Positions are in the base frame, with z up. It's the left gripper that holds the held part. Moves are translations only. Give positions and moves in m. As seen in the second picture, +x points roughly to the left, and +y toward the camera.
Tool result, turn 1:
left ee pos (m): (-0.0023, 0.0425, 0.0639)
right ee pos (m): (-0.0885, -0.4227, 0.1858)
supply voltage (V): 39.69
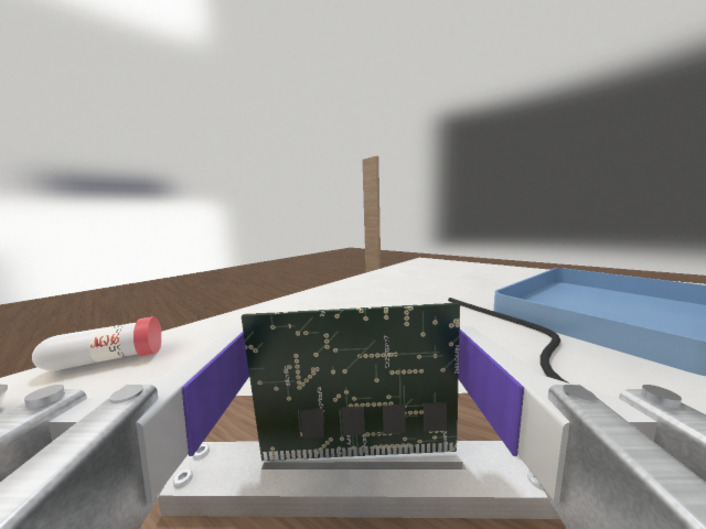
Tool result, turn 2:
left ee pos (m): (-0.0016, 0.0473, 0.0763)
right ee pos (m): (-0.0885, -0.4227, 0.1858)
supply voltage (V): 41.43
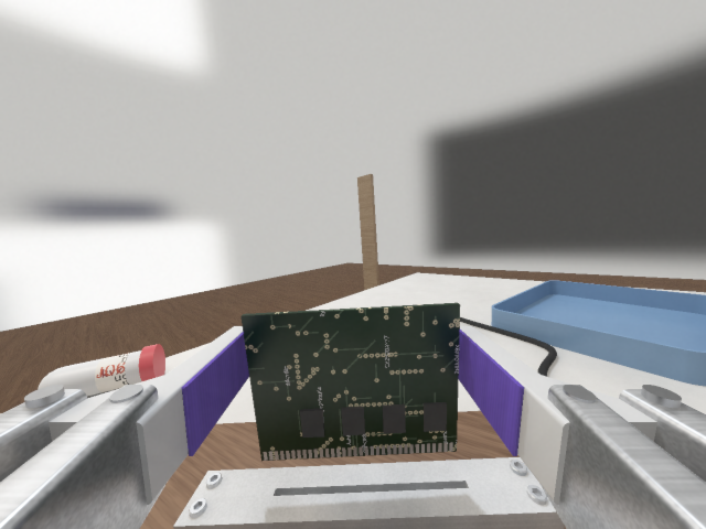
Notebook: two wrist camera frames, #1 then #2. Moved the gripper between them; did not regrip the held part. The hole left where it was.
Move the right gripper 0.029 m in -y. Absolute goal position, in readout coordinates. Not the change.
(-0.0885, -0.4517, 0.1858)
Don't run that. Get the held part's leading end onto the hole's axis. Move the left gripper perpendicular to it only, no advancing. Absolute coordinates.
(-0.0047, 0.0475, 0.0763)
